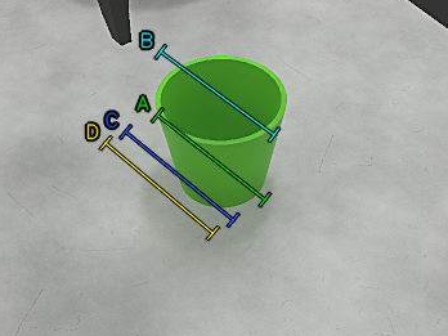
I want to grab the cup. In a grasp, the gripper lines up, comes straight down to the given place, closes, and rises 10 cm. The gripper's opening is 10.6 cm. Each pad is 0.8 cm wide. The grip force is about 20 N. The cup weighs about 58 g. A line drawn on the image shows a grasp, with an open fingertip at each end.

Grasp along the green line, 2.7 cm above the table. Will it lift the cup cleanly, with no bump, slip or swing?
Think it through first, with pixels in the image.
Open fingertips: (157, 115) and (264, 199)
Way in: clear.
The fingers overlap it by 4.4 cm from their tips.
Width at the pads: 7.8 cm
Once gripped, the pads press on it head-on.
Weight: about 58 g
Center of mass: (221, 141), 1.1 cm horizontally from the middle of where it's gripped
The pads can hold that.
Answer: Yes.
